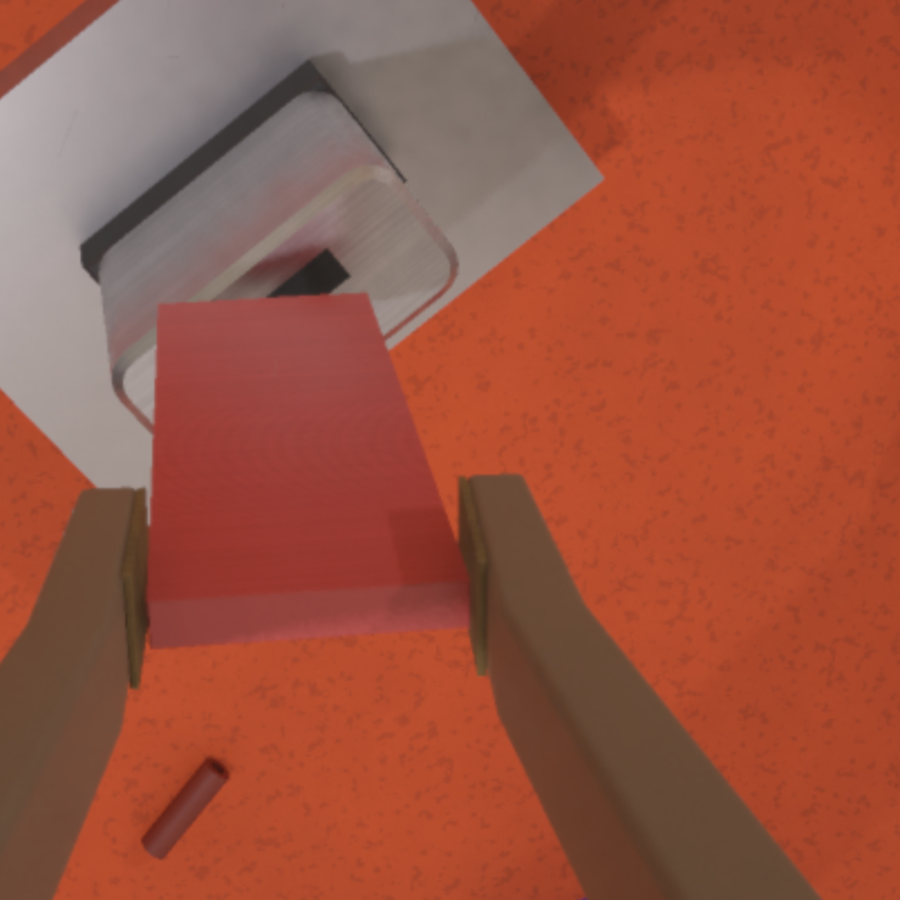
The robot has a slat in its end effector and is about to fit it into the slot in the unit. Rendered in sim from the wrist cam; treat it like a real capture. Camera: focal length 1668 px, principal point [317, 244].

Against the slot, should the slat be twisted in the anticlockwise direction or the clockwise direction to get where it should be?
anticlockwise

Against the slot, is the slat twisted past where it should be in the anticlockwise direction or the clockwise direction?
clockwise

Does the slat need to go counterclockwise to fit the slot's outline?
Yes

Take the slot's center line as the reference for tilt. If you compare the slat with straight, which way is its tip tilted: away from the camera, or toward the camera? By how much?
Away from the camera, 3 degrees

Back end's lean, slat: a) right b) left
b

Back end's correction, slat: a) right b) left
a

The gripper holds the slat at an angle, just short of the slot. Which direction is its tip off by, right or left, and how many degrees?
Right, 4 degrees

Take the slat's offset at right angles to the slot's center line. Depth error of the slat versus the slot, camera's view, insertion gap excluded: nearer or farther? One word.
nearer

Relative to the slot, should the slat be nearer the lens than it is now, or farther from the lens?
Farther
